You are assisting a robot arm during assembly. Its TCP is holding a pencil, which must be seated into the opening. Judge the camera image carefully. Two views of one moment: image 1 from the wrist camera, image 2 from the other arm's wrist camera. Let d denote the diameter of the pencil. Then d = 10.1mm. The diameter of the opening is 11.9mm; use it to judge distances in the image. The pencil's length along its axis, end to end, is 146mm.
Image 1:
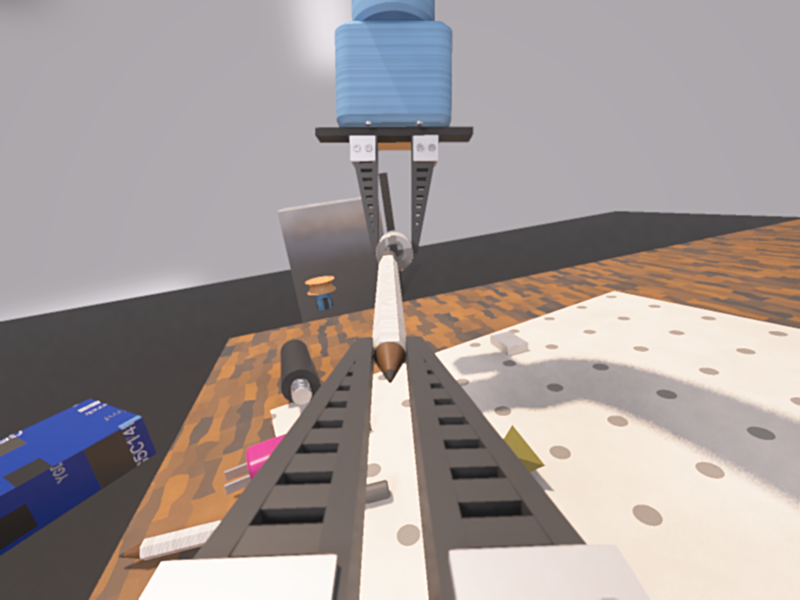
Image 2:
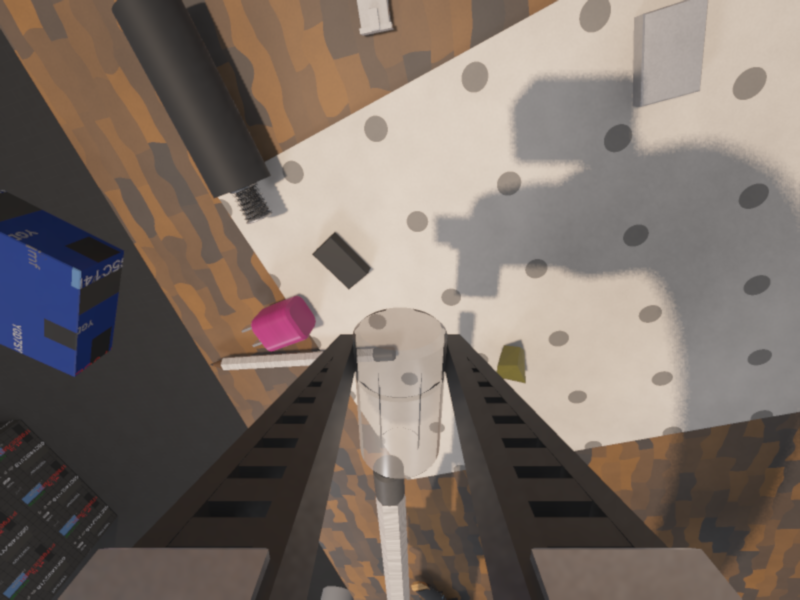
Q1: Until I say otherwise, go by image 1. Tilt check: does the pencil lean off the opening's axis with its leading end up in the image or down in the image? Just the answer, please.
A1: up
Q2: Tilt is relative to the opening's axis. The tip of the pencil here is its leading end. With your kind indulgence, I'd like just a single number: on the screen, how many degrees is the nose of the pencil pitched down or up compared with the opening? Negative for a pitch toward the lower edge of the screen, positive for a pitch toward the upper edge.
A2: +3°
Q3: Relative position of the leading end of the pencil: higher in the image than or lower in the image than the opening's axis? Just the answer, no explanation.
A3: lower
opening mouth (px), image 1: (394, 253)
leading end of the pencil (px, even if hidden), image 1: (388, 258)
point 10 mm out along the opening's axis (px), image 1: (394, 255)
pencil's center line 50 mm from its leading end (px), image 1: (388, 278)
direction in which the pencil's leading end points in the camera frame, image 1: [-0.03, -0.31, 0.95]
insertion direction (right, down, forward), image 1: [0.00, -0.25, 0.97]
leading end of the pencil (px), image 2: (388, 466)
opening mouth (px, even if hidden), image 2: (400, 444)
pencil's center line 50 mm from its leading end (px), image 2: (394, 547)
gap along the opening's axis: 11.4 mm
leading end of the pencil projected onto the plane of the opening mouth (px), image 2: (387, 441)
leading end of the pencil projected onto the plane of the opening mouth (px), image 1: (388, 255)
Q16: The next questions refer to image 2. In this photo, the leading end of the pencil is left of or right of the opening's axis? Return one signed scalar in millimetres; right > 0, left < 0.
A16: -3.7
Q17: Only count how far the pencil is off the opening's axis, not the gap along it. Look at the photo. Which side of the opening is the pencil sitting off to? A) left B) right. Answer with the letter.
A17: A
